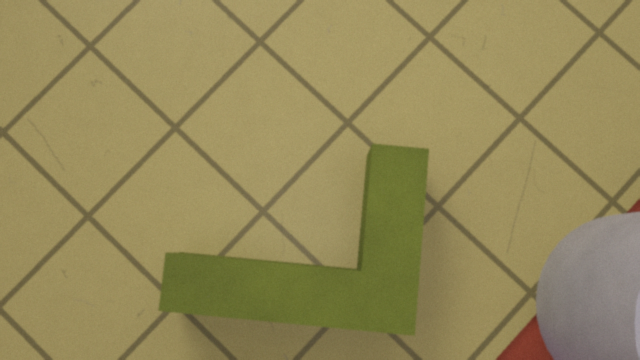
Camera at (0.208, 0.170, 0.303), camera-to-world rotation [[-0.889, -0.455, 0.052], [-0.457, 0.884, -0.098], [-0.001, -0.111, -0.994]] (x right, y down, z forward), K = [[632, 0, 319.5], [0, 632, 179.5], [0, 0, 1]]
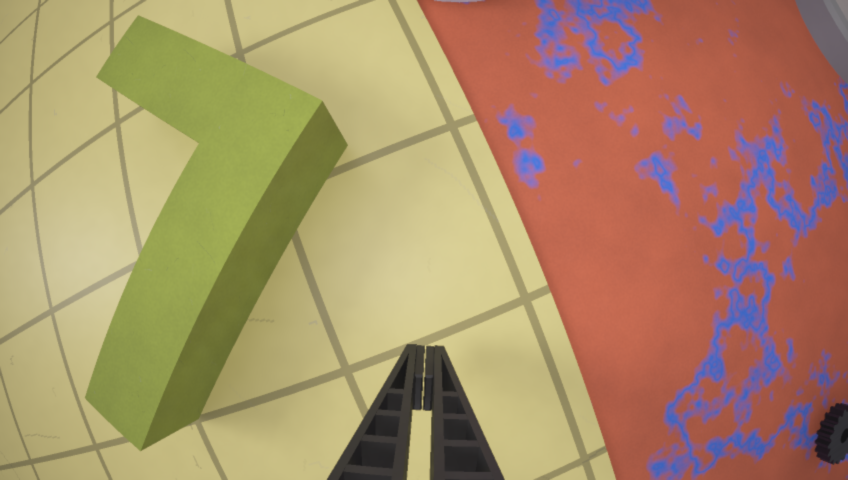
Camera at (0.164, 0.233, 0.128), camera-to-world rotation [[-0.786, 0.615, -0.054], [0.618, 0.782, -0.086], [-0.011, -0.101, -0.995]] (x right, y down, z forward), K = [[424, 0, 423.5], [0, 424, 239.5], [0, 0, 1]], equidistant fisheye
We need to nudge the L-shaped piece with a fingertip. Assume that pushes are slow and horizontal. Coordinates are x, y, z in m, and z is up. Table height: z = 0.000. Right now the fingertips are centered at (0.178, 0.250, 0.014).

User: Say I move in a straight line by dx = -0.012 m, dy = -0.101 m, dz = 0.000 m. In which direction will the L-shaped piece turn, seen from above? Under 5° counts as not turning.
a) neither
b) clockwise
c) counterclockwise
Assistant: c

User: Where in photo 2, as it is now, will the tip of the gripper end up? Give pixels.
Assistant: (258, 71)

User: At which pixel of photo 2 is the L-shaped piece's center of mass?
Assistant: (199, 203)
